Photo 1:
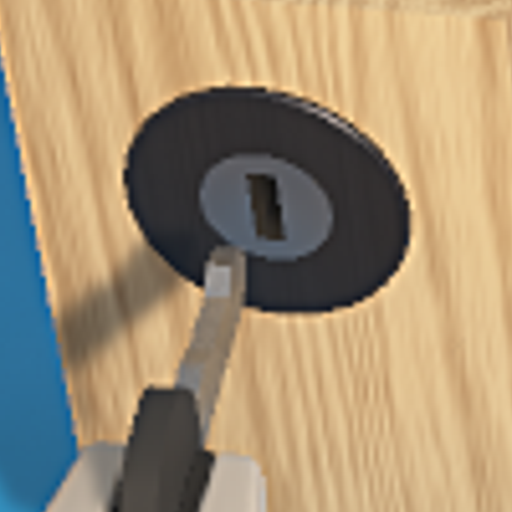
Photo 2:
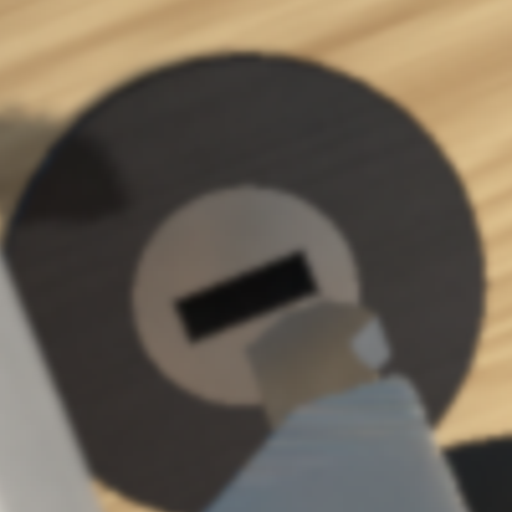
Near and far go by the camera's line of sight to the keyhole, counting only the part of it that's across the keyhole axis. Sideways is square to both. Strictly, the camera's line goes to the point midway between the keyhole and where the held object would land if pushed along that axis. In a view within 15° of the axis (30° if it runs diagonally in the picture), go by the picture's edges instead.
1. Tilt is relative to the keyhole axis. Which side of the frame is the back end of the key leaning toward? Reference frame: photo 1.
Right
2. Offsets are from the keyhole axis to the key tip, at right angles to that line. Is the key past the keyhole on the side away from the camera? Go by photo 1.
No
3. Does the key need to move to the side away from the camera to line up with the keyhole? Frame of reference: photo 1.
Yes
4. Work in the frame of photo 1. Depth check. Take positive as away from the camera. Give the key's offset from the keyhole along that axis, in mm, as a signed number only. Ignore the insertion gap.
-2.8
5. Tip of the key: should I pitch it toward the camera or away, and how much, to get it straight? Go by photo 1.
Toward, 2°
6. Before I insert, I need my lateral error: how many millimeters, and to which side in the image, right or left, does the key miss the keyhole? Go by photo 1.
1.6 mm, left
